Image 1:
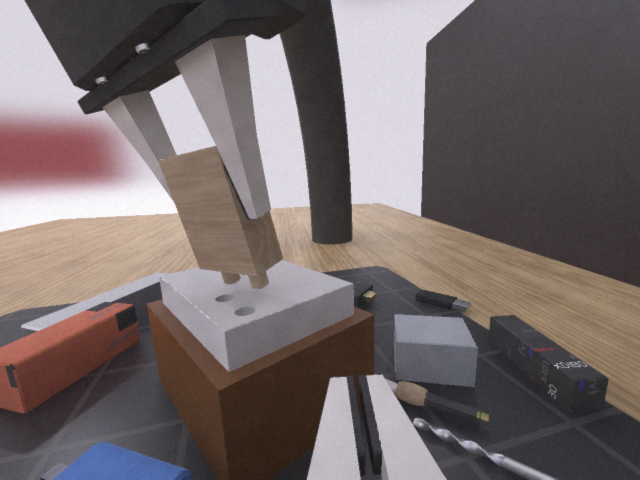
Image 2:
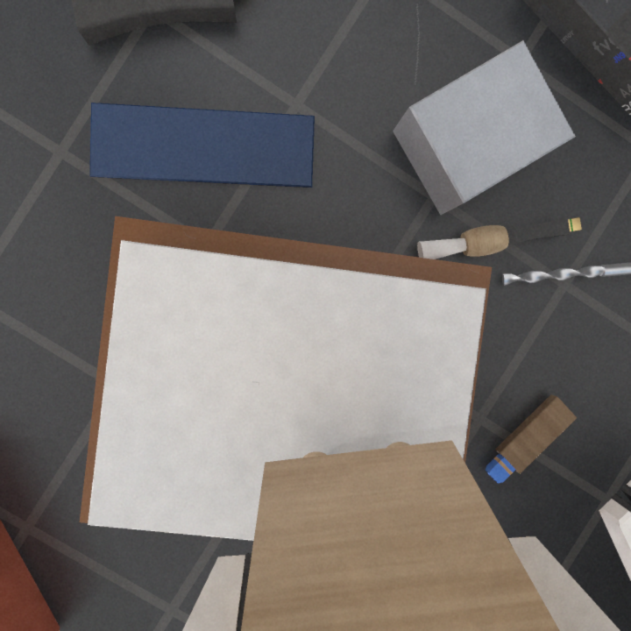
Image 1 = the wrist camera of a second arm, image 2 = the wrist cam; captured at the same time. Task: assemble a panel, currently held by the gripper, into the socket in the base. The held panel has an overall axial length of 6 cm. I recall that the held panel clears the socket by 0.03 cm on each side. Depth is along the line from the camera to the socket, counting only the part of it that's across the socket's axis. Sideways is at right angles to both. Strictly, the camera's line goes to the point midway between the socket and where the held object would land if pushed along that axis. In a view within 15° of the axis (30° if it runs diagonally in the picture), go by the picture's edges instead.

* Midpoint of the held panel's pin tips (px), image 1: [246, 283]
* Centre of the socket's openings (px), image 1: [234, 304]
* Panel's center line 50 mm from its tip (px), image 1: [210, 175]
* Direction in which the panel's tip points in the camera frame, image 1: [0.21, 0.92, 0.34]
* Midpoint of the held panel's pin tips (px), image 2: [357, 461]
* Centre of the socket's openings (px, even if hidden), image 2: [379, 498]
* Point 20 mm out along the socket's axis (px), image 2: [398, 536]
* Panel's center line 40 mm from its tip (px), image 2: [382, 594]
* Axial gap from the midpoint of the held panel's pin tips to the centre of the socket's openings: 0.0049 m
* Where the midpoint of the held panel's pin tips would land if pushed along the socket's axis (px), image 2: [354, 454]
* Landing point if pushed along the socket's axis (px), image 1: [247, 293]
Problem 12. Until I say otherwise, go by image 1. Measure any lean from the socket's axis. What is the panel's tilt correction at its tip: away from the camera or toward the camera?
The tip needs 4.4° toward the camera.
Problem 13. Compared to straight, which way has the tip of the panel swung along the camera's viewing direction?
Away from the camera
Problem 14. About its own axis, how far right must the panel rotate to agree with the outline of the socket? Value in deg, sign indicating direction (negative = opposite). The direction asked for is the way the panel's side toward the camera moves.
-14.6
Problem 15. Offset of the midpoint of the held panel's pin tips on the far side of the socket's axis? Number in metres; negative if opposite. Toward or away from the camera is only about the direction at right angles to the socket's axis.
0.0108
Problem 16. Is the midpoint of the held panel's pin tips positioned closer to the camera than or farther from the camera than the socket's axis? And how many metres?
Farther, 0.0108 m
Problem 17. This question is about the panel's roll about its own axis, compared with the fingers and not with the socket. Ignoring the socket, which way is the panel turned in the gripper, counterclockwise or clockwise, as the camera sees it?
It's turned counterclockwise in the gripper.
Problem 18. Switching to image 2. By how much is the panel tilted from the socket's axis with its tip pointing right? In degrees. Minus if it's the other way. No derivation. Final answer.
7.8
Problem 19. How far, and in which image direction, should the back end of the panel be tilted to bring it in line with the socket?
7.8° to the right
